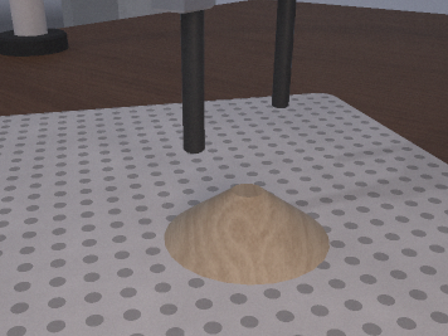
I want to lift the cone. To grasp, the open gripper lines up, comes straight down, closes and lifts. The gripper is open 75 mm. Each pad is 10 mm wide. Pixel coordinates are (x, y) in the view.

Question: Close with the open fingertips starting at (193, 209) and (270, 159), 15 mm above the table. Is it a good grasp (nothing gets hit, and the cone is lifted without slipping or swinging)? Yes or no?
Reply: No
